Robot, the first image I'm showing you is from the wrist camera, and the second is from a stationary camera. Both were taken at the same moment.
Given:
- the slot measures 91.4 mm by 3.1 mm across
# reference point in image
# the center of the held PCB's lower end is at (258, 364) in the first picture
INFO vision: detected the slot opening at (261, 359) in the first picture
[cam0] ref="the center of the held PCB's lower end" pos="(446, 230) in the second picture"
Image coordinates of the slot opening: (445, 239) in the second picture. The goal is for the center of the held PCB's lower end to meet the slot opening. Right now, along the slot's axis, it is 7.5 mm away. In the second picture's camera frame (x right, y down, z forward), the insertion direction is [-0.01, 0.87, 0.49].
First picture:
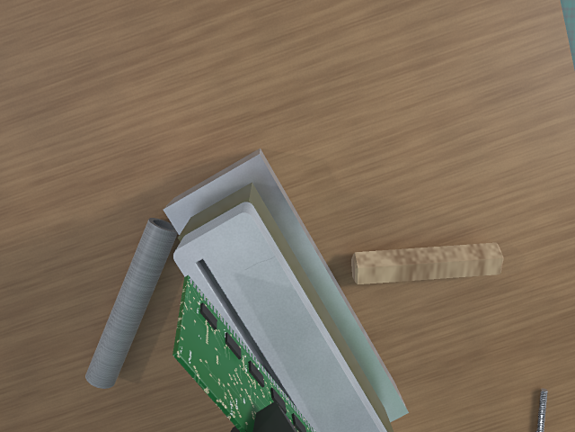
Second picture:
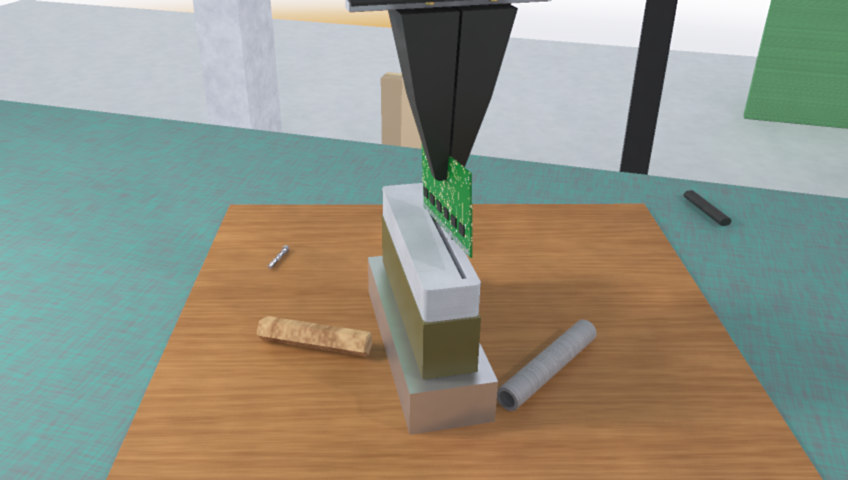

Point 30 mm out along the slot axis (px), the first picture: (260, 400)
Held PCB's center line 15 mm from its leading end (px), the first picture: (261, 389)
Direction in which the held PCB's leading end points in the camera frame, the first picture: [-0.11, -0.31, 0.94]
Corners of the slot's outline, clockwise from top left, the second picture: (426, 207), (431, 207), (467, 277), (461, 277)
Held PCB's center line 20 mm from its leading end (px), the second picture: (445, 199)
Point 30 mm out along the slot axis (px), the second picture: (446, 196)
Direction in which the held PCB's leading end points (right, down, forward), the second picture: [0.03, 0.92, 0.38]
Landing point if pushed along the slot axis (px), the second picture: (445, 240)
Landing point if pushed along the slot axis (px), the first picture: (259, 355)
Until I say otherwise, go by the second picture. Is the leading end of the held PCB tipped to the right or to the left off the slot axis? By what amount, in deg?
3° right
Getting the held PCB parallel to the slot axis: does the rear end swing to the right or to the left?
Right
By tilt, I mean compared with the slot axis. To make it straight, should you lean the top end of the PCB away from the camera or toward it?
toward
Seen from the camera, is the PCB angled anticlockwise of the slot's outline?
Yes
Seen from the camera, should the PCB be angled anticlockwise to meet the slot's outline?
No
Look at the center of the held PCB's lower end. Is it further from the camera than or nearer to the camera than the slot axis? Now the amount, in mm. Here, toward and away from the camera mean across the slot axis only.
1.6 mm nearer
